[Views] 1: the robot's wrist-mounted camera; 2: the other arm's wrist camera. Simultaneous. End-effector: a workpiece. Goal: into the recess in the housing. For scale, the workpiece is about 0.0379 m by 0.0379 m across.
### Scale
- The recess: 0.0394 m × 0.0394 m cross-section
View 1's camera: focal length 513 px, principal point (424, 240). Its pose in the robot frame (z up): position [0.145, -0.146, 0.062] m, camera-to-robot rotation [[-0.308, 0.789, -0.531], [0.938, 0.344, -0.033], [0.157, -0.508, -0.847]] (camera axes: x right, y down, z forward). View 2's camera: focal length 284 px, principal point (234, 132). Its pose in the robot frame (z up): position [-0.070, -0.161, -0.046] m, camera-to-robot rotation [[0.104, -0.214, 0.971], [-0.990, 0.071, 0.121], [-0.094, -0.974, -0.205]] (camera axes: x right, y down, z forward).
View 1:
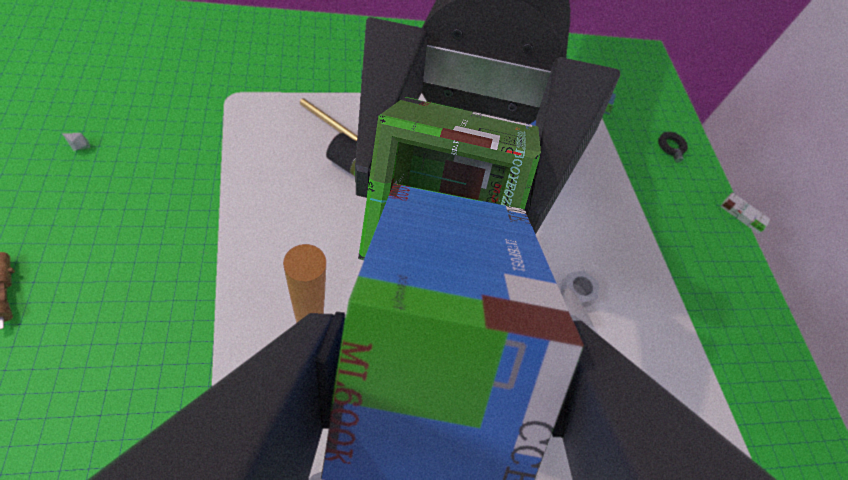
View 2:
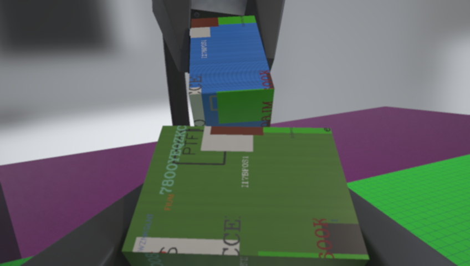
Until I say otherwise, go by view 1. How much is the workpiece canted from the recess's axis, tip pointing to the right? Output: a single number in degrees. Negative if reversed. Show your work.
Tip at (445, 256)
50 mm back along its center line: (443, 352)
If it were straight, that would be at (412, 359)
The difference has a component of 26.9 px to the right
At about 4.82 px/mm, that's 26.9 / 4.82 = 5.6 mm
Its tail end leans asin(5.6 / 50) = 6° that way, so its tip points to the left
Answer: -6
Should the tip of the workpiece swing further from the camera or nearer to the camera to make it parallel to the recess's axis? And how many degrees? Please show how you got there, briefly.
If it were straight, the workpiece would be seen about 27° from end-on
It's seen about 23° from end-on
Its tail end leans 27 - 23 = 4° nearer to the camera, so its tip points further from the camera
Answer: nearer, 4 degrees
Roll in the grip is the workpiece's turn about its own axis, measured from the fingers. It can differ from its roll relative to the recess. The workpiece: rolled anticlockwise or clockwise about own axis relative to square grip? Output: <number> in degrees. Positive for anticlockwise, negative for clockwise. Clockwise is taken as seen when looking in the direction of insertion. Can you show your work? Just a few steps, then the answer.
Across its tip, its midline runs from (383, 244) to (507, 268)
Square in the fingers, that would run from (382, 254) to (509, 257)
So it's rolled about 11° clockwise
Answer: -11
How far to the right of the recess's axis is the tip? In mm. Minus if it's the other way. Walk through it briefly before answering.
Tip at (445, 256), recess at (441, 209)
Gap along the axis ≈ 32.1 mm
Pushed straight in, it lands at (458, 217)
Its miss has a component of 18.5 px to the right
Scale that way ≈ 2.83 px/mm
Offset = 18.5 / 2.83 = 6.5 mm
Answer: 6.5
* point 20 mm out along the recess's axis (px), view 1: (432, 231)
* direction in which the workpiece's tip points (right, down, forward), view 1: [0.05, -0.37, 0.93]
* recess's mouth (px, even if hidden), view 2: (245, 172)
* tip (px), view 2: (232, 121)
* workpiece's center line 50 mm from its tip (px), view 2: (226, 62)
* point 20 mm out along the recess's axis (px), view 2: (245, 137)
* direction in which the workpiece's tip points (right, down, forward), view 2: [0.08, 0.74, -0.67]
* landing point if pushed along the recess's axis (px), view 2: (229, 174)
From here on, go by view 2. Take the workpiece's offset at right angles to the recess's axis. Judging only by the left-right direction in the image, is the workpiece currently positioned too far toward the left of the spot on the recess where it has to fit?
Yes
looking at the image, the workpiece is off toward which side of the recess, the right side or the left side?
the left side
